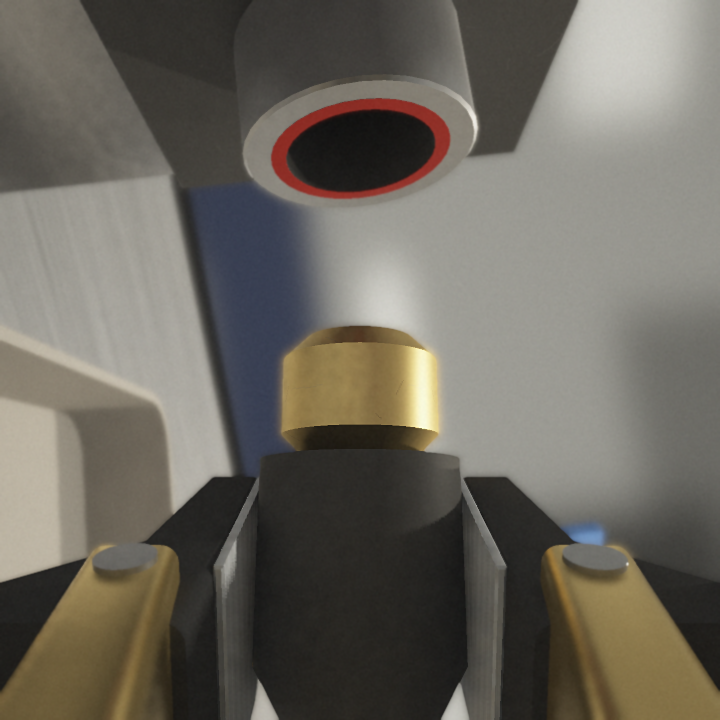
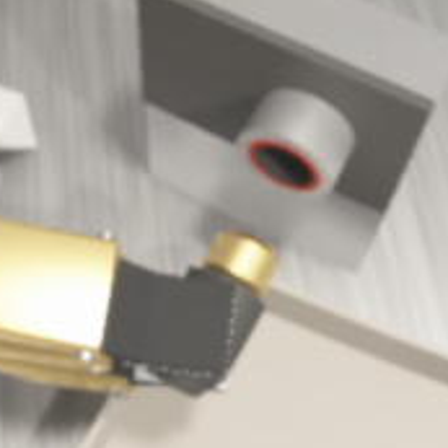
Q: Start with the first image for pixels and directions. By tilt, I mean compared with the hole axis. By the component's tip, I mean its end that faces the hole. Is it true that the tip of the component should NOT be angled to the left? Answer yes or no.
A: no
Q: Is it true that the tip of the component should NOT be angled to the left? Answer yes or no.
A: no
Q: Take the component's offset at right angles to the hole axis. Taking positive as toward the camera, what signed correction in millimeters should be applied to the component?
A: +2 mm
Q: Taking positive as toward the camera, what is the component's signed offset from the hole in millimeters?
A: -2 mm
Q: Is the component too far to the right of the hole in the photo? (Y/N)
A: N
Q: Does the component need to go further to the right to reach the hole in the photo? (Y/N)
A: Y
